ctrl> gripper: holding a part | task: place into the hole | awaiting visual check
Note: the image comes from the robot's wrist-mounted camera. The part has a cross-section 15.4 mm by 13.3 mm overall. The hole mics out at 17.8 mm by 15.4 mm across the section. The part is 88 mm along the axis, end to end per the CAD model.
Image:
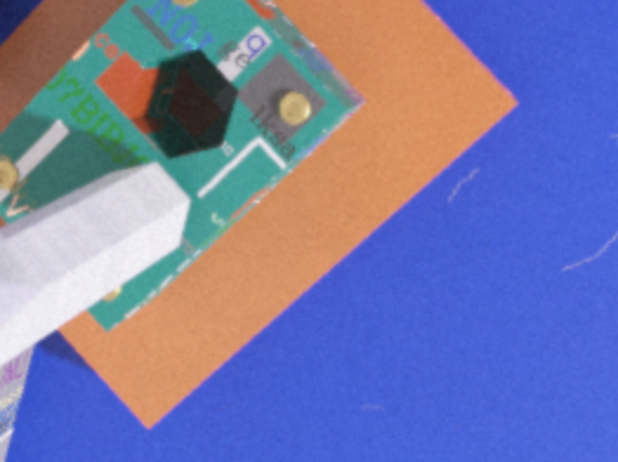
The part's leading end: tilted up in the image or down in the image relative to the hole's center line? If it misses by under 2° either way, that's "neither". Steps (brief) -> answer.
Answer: Leading end at [146, 208]
30 mm back along its center line: [63, 256]
If it were straight, that would be at [91, 233]
The difference has a component of 25.1 px down in the image
At about 7.24 px/mm, that's 25.1 / 7.24 = 3.5 mm
Its back end leans asin(3.5 / 30) = 7° that way, so its leading end points up in the image
Final answer: up
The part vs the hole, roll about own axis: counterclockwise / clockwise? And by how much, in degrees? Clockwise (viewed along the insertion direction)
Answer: 0°
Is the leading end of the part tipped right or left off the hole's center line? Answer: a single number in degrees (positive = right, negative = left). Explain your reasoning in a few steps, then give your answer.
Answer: Leading end at [146, 208]
30 mm back along its center line: [63, 256]
If it were straight, that would be at [91, 233]
The difference has a component of 29.3 px left
At about 7.0 px/mm, that's 29.3 / 7.0 = 4.2 mm
Its back end leans asin(4.2 / 30) = 8° that way, so its leading end points right
Final answer: +8
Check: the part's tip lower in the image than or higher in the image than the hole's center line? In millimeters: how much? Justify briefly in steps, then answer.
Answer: Leading end at [146, 208], hole at [183, 104]
Gap along the axis ≈ 2.4 mm
Pushed straight in, it lands at [150, 206]
Its miss has a component of 102.9 px down in the image
Scale that way ≈ 6.43 px/mm
Offset = 102.9 / 6.43 = 16.0 mm
Final answer: lower, 16.0 mm
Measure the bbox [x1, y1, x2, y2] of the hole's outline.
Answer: [130, 49, 236, 158]
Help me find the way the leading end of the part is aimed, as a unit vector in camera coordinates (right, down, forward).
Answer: [0.43, -0.29, 0.85]
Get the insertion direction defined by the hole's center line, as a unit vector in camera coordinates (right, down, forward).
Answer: [0.30, -0.19, 0.93]
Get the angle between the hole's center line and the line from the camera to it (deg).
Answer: 13°
